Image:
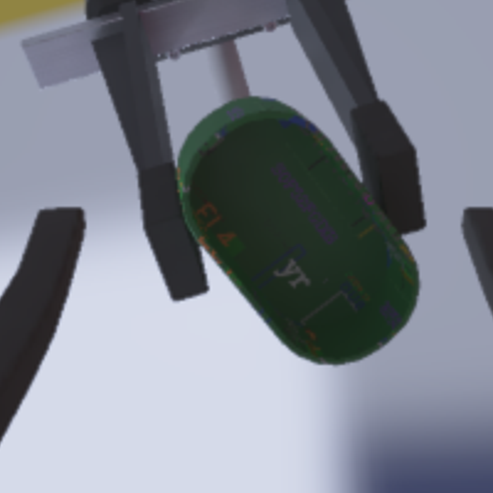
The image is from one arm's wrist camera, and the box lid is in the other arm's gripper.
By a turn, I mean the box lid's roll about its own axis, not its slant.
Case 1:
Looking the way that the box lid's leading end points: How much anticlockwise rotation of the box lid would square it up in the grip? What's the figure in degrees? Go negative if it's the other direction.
21
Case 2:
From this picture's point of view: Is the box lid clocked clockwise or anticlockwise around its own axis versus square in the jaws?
Anticlockwise
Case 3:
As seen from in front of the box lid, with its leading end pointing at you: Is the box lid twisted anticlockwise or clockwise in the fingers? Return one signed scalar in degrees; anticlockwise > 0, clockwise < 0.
21
